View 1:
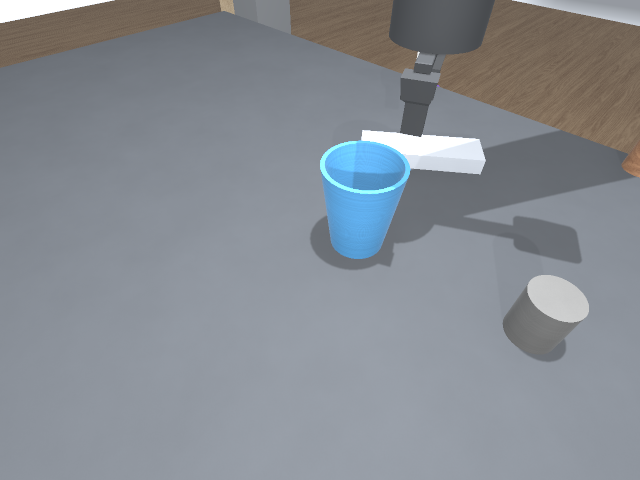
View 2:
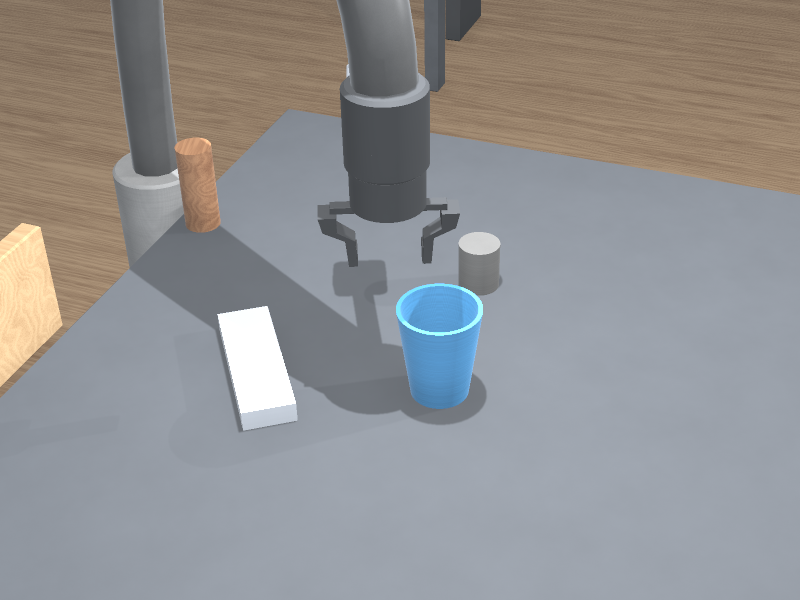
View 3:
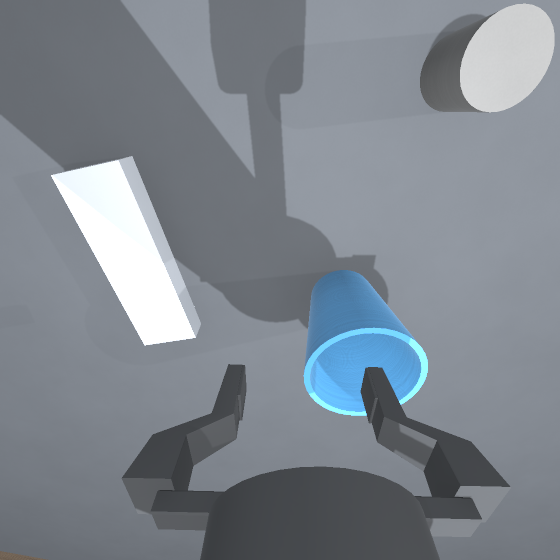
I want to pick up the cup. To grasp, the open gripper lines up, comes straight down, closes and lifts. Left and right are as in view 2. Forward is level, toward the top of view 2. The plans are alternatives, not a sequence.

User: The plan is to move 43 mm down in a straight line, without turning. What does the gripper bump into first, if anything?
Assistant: The cup

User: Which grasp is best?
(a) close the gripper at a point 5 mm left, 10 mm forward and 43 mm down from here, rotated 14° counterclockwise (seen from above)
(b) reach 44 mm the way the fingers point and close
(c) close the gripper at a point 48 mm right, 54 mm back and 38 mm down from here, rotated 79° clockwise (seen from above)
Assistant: (c)

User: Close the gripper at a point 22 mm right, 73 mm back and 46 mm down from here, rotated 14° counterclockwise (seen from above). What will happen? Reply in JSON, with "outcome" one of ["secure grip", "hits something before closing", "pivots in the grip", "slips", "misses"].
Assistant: {"outcome": "hits something before closing"}

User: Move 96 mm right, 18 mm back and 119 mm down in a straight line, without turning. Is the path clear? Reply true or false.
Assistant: false

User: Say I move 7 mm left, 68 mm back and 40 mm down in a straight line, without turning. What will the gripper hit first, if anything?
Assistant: The cup
